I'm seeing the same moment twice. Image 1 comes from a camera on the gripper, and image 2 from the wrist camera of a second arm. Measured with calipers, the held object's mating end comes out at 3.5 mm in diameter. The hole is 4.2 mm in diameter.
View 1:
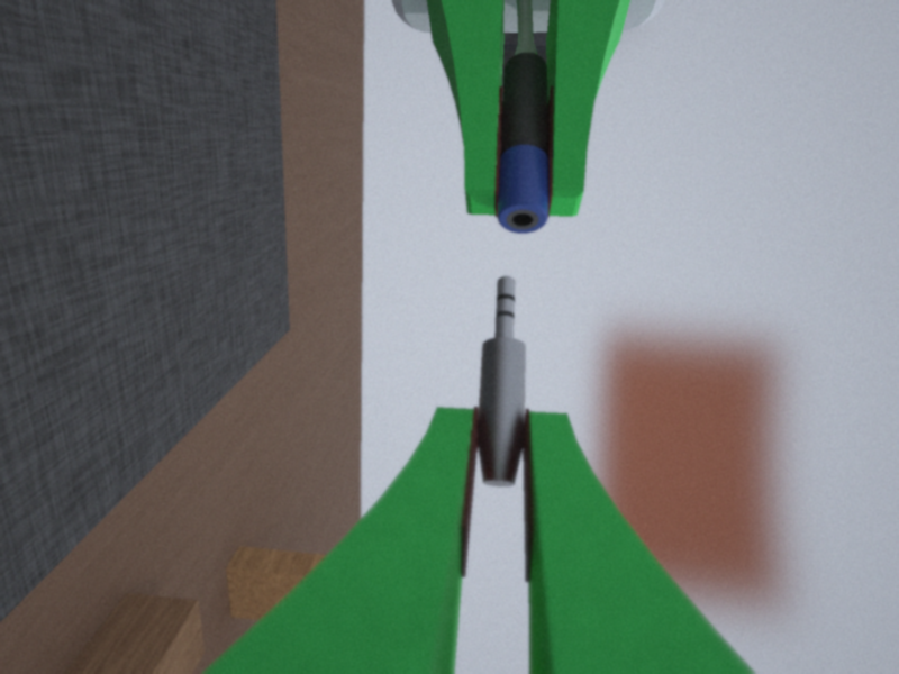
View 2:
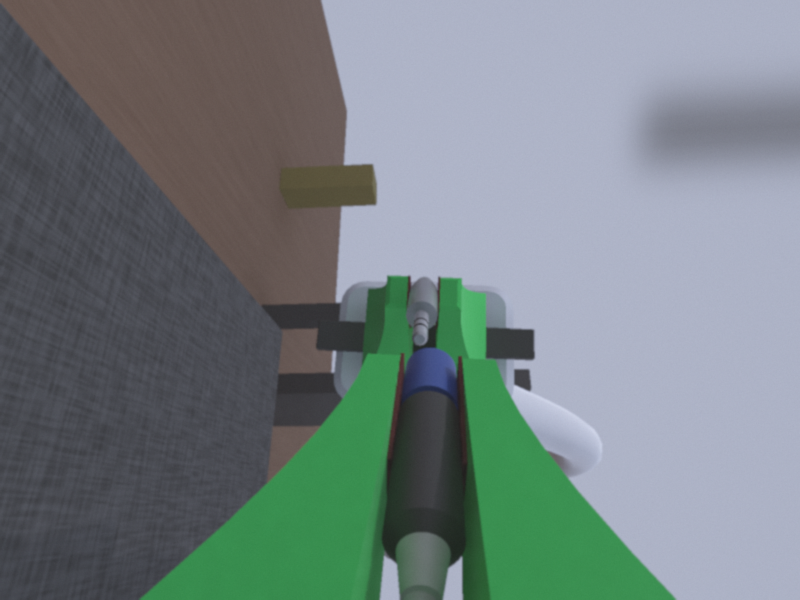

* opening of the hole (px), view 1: (522, 219)
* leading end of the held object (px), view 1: (506, 279)
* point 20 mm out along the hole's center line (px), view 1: (520, 307)
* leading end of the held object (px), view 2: (419, 339)
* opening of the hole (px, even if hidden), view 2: (430, 369)
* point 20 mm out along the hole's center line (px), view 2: (432, 329)
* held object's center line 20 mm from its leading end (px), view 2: (422, 307)
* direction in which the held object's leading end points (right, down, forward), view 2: [-0.07, 0.34, -0.94]
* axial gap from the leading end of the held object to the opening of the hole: 13.8 mm
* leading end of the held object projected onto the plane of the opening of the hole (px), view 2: (416, 368)
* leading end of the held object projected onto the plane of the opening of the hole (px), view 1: (508, 220)
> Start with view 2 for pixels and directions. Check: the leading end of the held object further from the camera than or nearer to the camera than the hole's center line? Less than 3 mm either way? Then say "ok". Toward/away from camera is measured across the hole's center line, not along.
ok
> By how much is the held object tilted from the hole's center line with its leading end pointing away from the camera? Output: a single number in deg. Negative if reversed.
0.4
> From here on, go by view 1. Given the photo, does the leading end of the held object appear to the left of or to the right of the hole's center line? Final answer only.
left
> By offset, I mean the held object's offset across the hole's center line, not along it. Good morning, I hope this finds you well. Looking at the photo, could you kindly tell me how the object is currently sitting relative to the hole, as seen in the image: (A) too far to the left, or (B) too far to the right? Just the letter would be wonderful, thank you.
A
